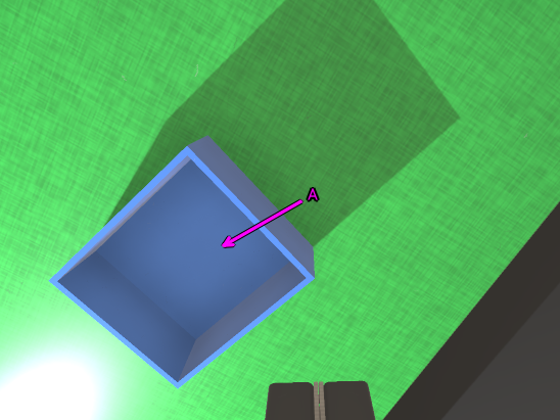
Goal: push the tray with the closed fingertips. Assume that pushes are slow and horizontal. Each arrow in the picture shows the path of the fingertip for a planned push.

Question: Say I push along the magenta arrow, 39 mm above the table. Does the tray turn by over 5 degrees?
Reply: No.
